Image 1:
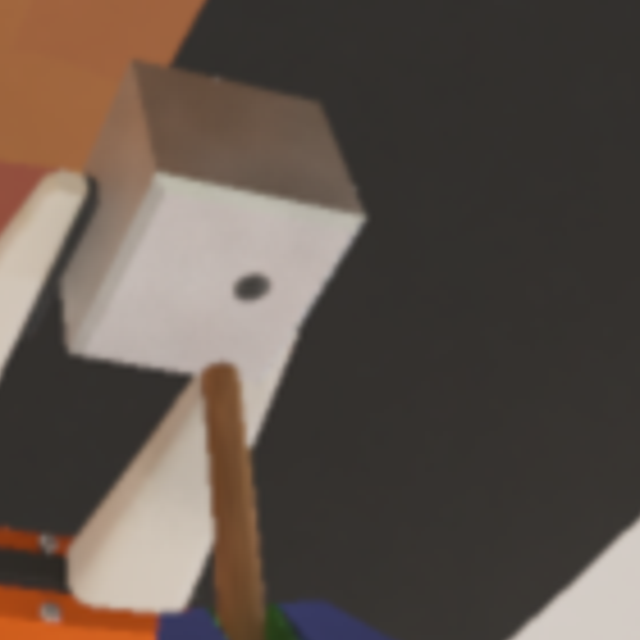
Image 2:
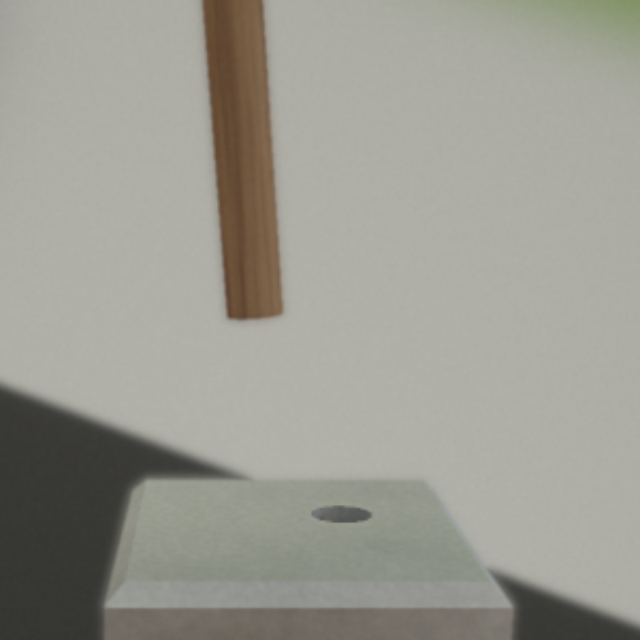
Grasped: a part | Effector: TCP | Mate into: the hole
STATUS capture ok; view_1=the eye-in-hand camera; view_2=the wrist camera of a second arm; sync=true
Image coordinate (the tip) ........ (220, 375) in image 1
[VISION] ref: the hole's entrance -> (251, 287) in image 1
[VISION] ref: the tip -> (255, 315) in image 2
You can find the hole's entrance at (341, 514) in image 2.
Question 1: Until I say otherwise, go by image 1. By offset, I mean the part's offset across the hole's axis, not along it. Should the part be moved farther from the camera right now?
Yes
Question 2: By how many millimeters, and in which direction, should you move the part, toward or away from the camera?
5.0 mm away from the camera
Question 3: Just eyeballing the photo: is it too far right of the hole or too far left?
It's too far left.
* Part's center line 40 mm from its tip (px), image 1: (240, 611)
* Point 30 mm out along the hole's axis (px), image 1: (289, 433)
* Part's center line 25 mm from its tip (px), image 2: (235, 45)
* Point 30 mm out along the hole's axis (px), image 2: (350, 215)
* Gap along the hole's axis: 20.4 mm
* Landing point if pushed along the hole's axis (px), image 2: (253, 514)
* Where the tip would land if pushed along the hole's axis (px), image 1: (199, 278)
